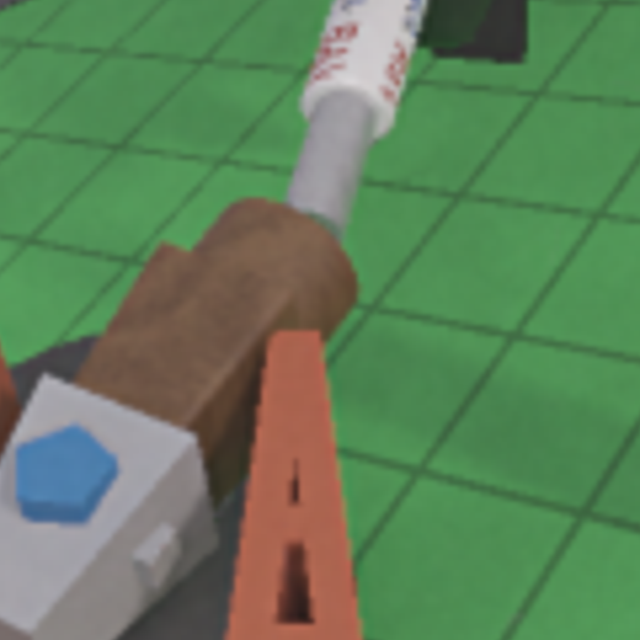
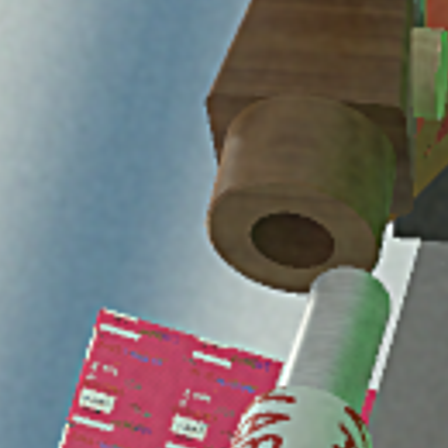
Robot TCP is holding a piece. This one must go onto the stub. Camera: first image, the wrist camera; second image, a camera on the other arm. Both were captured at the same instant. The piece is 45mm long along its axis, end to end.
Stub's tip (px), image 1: (310, 233)
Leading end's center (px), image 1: (289, 257)
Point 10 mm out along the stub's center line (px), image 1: (286, 309)
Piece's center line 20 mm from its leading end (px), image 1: (171, 411)
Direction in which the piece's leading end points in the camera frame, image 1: [0.44, -0.66, 0.61]
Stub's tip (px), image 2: (350, 302)
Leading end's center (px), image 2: (292, 240)
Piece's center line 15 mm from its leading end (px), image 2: (321, 109)
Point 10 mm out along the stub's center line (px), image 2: (372, 235)
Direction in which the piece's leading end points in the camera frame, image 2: [-0.13, 0.84, -0.53]
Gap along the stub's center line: 9 mm
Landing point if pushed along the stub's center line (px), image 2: (269, 303)
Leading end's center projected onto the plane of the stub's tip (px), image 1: (311, 186)

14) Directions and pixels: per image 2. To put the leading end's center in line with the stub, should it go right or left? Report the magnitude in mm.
6 mm right

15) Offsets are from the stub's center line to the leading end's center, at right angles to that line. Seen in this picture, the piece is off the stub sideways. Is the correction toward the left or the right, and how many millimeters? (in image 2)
Toward the right, 6 mm

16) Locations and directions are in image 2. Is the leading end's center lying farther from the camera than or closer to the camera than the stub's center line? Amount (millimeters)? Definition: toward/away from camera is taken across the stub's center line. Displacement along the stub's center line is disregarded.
3 mm farther

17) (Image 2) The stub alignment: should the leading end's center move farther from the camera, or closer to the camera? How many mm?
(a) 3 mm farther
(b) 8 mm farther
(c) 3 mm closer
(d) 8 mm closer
c

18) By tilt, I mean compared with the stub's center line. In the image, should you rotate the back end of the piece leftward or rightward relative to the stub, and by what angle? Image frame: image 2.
Rightward, 6°

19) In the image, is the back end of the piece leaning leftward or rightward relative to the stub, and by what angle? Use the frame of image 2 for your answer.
Leftward, 6°

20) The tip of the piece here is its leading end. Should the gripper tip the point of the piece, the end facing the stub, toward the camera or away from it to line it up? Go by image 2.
Toward the camera
